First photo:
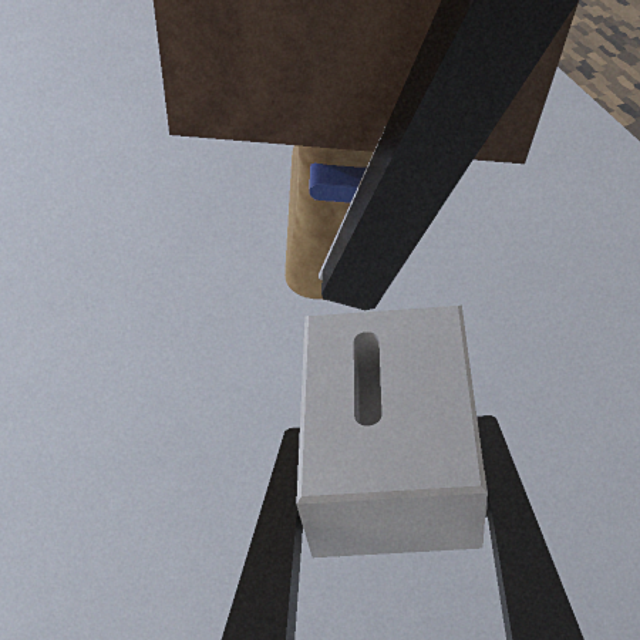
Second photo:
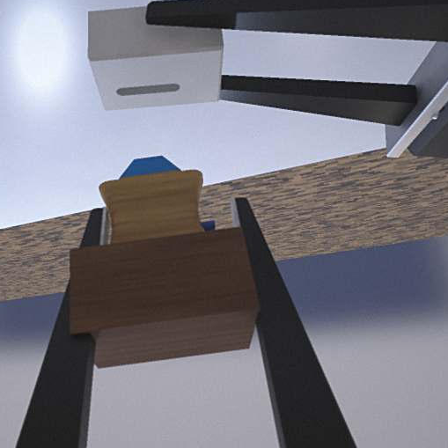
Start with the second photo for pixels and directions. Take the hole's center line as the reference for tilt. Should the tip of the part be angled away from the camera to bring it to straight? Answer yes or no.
no
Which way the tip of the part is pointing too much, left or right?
It points too much to the left.
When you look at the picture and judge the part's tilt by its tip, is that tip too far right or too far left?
The tip is too far left.
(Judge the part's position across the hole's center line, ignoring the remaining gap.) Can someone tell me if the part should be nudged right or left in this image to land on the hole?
It should be nudged right.
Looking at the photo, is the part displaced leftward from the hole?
Yes
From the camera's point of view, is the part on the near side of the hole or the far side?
The far side.
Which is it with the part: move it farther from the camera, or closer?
Move it closer to the camera, 5.0 mm.
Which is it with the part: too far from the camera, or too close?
Too far from the camera, 5.0 mm.
